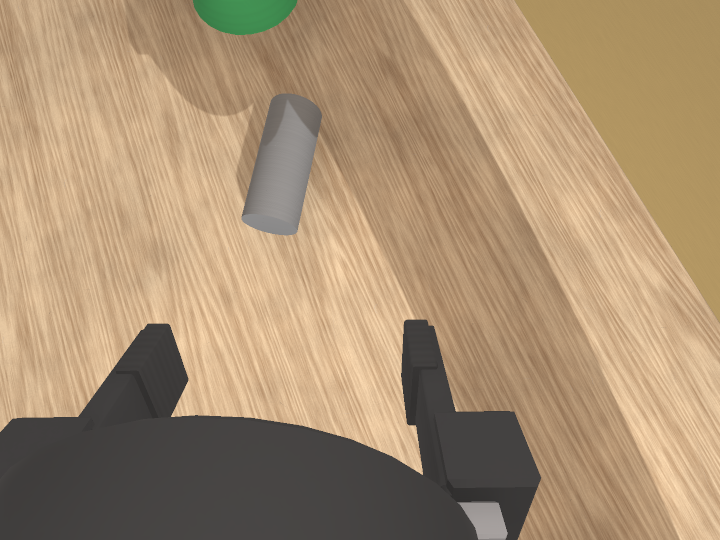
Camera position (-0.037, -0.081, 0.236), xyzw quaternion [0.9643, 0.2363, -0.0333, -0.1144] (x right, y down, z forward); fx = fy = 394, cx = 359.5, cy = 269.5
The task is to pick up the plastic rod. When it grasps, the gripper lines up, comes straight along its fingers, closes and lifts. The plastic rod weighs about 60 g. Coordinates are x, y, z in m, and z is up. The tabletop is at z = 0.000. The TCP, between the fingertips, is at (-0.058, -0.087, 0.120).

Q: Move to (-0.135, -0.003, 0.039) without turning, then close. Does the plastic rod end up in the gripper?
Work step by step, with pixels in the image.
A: Open fingertips: (214, 154) and (329, 152)
Their height above the table: 0.039 m
Way in: clear.
The fingers overlap it by 0.001 m from their tips.
They meet a corner or a slope.
That's too steep for friction to hold.
Answer: No.

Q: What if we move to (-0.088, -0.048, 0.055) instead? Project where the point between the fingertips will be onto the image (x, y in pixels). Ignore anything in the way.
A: (301, 252)

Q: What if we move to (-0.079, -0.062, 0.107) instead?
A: (281, 258)
